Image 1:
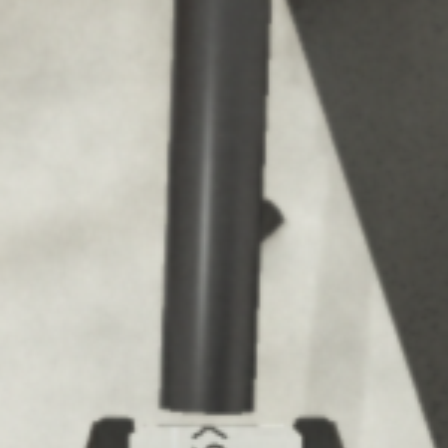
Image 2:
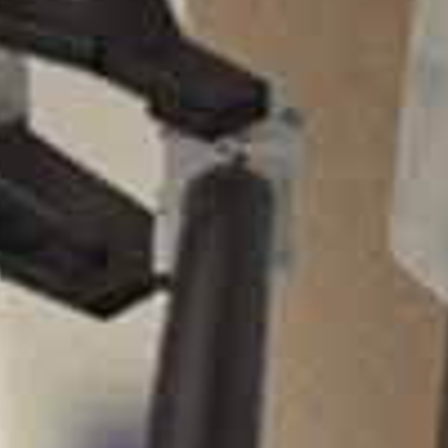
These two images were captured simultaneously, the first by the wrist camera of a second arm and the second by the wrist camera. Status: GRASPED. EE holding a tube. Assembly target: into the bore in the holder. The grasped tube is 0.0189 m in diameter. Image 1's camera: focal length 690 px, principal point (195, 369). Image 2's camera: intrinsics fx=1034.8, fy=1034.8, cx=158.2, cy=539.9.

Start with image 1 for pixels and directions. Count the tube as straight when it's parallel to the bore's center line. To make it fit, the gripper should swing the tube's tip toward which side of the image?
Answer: Right
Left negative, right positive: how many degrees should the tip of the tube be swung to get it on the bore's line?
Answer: 2.3°
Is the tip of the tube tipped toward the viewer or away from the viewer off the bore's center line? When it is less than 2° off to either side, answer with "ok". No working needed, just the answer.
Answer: away
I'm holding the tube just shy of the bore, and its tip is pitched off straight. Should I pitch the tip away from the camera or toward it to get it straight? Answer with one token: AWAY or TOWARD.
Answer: TOWARD
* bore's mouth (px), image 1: (207, 426)
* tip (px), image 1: (206, 409)
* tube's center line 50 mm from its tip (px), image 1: (216, 152)
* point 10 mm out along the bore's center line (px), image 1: (207, 375)
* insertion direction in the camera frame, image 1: [0.00, 1.00, -0.07]
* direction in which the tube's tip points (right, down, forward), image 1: [-0.04, 1.00, 0.04]
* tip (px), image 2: (228, 215)
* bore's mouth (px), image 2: (228, 208)
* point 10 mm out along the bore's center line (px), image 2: (230, 233)
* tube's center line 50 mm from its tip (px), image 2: (210, 370)
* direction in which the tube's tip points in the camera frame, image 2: [0.11, -0.74, 0.66]
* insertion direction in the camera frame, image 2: [0.00, -0.72, 0.69]
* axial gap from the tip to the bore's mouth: 3.3 mm
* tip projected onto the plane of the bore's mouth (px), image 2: (228, 207)
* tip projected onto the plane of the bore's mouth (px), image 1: (206, 426)
